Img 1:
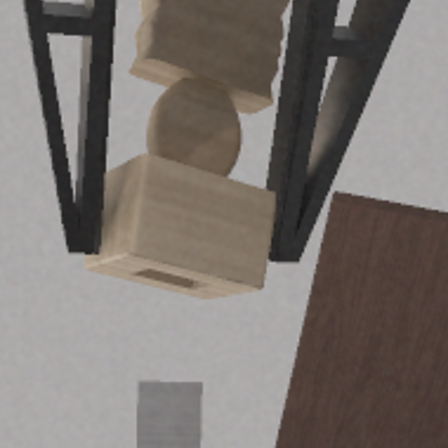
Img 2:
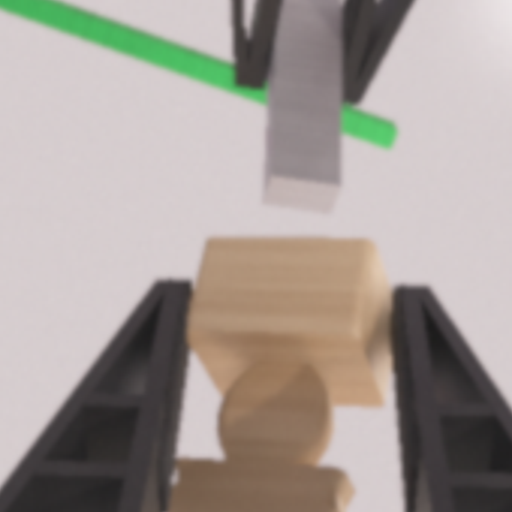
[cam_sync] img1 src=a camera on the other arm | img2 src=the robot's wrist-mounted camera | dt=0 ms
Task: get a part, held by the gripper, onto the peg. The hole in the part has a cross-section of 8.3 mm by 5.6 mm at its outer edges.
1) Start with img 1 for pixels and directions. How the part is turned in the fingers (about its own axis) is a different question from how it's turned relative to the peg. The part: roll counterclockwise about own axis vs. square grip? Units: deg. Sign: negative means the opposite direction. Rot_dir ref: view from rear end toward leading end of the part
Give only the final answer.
15
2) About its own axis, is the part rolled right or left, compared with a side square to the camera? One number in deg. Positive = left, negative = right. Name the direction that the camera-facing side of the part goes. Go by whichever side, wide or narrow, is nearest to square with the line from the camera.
-24
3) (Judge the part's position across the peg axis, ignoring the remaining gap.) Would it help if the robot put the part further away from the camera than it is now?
Yes
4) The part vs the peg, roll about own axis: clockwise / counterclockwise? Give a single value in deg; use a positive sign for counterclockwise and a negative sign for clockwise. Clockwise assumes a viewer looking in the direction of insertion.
25
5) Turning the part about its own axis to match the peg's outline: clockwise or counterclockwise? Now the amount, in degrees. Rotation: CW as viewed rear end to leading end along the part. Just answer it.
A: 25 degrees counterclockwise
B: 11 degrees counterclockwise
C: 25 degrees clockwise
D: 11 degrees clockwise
C
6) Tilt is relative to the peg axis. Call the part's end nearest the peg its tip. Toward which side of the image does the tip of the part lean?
Left
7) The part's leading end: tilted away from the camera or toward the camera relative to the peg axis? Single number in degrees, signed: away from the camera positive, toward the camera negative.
-5
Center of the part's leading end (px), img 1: (171, 279)
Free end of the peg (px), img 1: (170, 381)
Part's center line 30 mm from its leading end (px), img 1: (212, 20)
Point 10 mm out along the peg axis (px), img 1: (172, 297)
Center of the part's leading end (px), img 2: (304, 275)
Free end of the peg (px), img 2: (301, 195)
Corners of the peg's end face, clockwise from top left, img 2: (270, 176), (341, 186), (331, 214), (262, 204)
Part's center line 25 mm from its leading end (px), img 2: (259, 502)
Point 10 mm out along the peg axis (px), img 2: (300, 271)
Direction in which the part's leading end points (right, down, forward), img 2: [0.18, -0.86, 0.47]
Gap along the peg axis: 11.9 mm
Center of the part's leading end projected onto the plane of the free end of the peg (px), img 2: (306, 184)
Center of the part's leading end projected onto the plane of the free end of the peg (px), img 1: (169, 381)
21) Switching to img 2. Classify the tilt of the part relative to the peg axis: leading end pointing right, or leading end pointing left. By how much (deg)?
Right, 9 degrees
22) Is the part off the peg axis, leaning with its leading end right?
Yes
